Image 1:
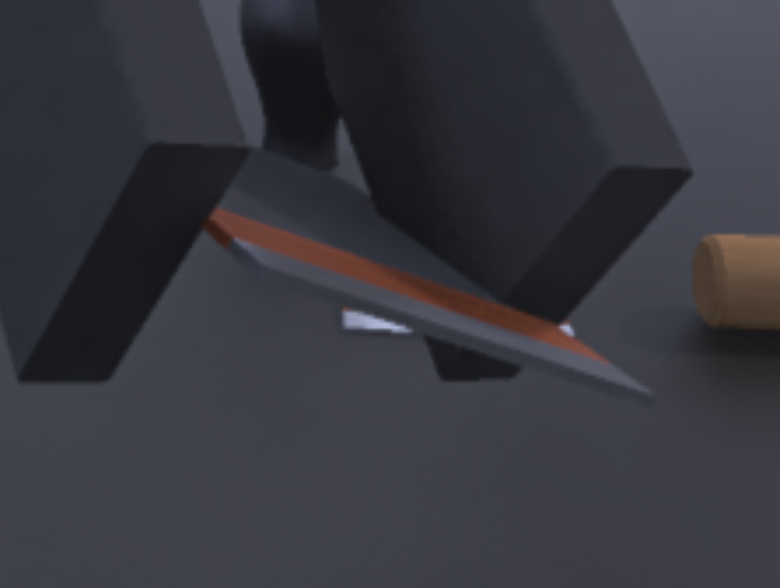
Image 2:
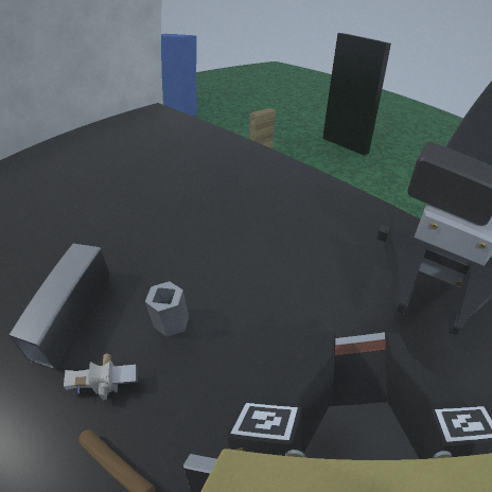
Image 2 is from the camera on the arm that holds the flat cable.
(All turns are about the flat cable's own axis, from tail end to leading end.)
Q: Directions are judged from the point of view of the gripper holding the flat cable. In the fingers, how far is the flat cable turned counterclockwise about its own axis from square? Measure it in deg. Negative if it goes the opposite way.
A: 15
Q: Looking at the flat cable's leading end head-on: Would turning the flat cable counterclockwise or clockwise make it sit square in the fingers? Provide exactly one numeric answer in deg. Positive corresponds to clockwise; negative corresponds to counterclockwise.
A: -15
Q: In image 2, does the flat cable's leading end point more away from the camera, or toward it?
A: away
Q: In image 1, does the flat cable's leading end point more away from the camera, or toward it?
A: toward
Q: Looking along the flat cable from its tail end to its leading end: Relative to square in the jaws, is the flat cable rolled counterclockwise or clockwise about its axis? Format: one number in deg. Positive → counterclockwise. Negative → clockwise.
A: 15
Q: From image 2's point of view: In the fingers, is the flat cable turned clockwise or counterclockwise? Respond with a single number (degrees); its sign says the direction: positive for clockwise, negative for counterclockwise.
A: -15
